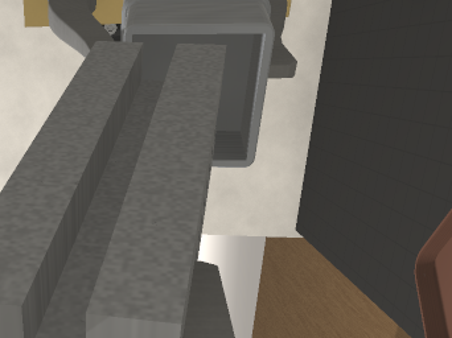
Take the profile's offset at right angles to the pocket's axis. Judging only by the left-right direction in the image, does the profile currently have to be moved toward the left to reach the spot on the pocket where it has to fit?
No
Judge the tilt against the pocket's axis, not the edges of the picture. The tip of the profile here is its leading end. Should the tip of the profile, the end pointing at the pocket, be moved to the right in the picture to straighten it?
No
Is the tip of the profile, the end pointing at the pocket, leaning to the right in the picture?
Yes
